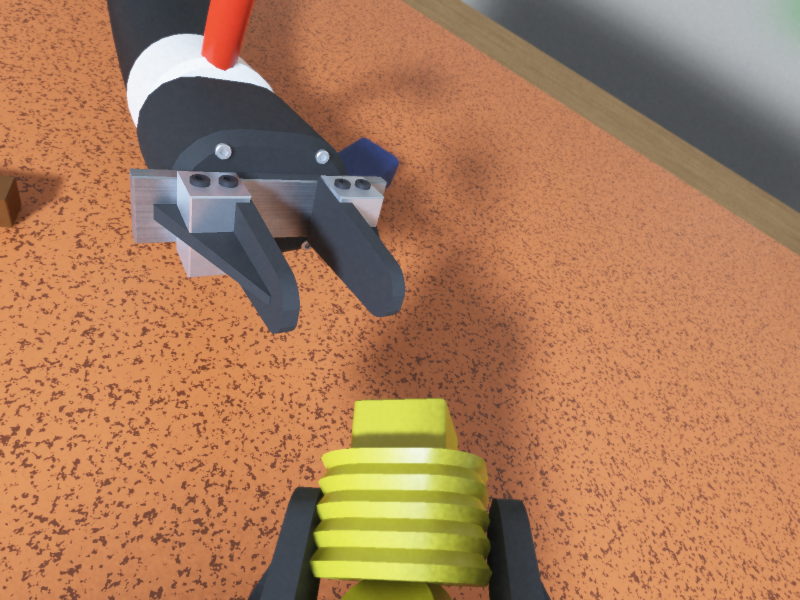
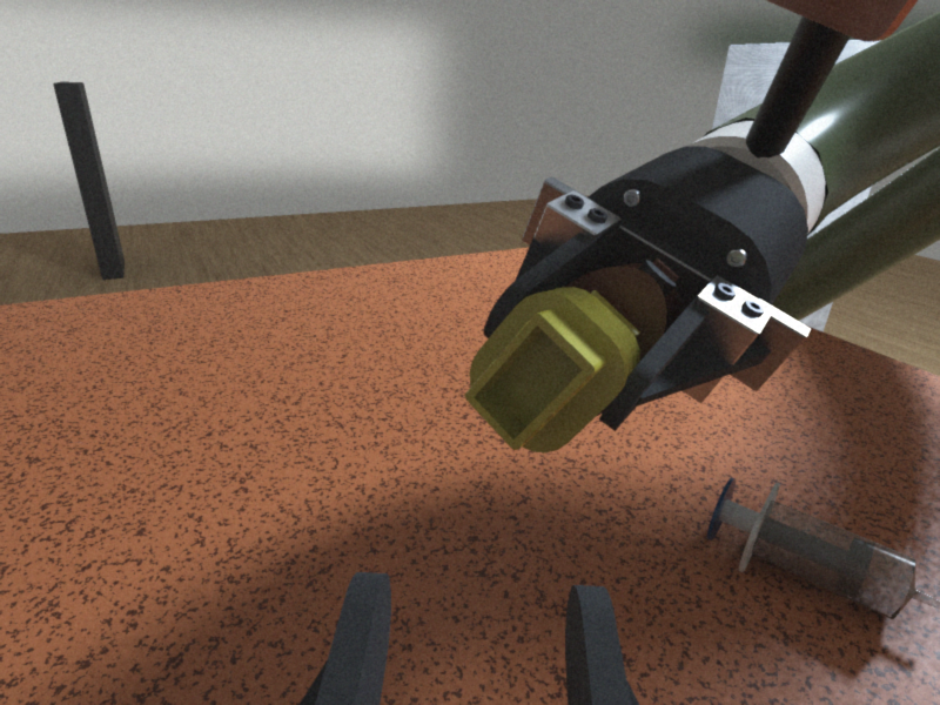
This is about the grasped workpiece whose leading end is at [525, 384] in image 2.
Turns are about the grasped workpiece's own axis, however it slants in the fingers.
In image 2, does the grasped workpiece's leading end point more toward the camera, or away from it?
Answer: Toward
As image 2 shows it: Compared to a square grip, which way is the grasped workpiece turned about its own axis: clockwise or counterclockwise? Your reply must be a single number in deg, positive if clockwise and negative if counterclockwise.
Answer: 10.3
